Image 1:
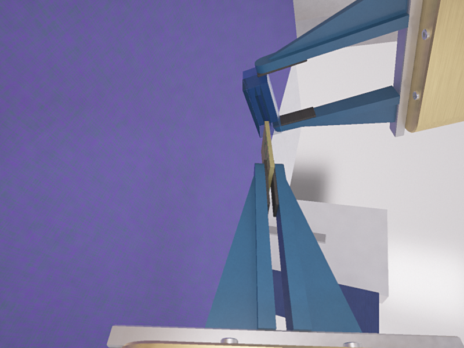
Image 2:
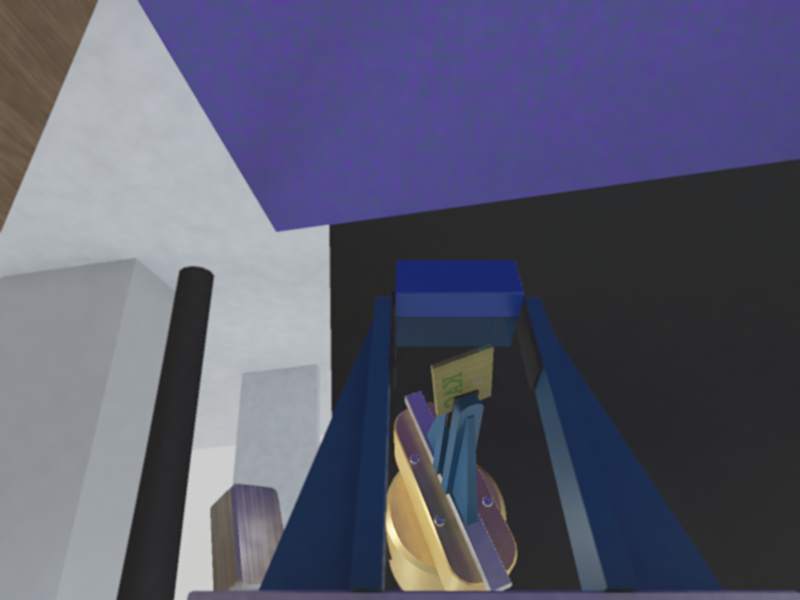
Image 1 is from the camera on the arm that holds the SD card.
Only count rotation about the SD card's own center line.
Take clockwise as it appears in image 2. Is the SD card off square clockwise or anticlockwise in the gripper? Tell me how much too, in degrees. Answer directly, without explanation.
0.1 deg anticlockwise
